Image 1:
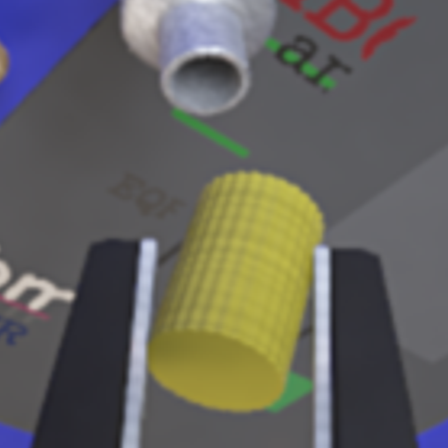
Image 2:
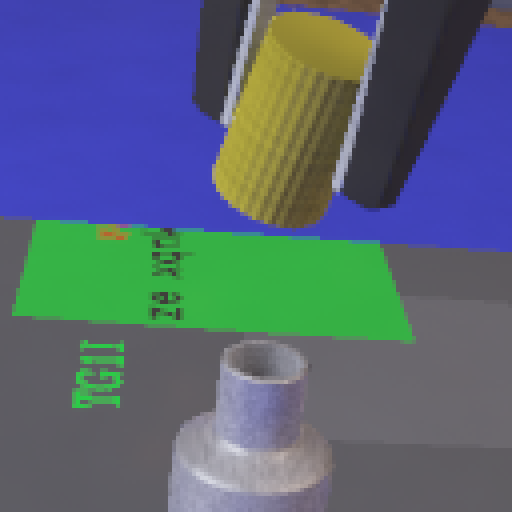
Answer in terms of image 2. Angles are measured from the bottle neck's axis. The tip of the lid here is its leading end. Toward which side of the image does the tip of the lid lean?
Left
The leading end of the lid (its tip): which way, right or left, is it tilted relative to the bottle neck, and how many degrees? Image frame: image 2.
Left, 14°
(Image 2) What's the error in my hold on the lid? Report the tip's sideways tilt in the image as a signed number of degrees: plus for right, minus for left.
-14°
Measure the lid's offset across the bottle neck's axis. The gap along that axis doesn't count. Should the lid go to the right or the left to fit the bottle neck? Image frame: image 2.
It should go to the right.
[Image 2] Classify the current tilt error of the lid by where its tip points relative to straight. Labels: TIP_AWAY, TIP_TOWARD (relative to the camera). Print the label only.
TIP_AWAY
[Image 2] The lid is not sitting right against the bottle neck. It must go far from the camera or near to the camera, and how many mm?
Near to the camera, by 6 mm.
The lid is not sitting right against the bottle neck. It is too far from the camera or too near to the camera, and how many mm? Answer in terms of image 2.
Too far from the camera, by 6 mm.
